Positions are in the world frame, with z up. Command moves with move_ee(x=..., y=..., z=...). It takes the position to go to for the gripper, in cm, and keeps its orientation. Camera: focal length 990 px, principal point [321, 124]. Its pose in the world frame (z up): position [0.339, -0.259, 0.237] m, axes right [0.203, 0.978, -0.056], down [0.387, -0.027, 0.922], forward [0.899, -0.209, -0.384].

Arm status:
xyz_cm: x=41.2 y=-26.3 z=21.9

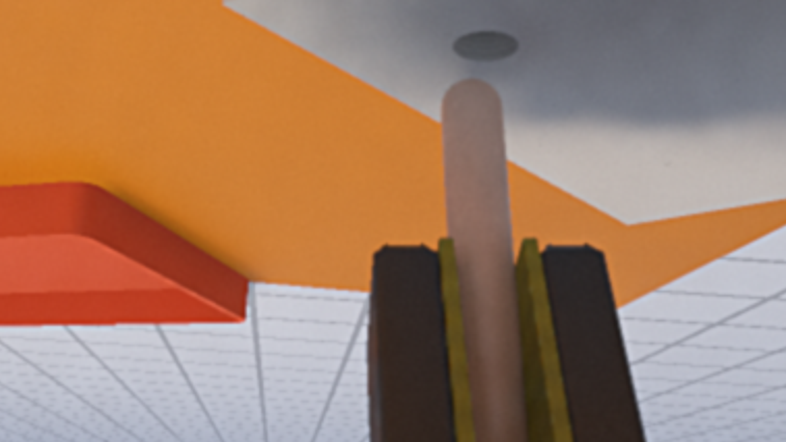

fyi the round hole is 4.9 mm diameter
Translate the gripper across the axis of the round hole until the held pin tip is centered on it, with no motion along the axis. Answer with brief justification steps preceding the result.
Now at x=41.2 y=-26.3 z=21.9
Move by x=-0.3 y=0.1 z=0.0
x: 41.2 - 0.3 = 40.9
y: -26.3 + 0.1 = -26.2
z: 21.9 + 0.0 = 21.9
So: move_ee(x=40.9, y=-26.2, z=21.9)
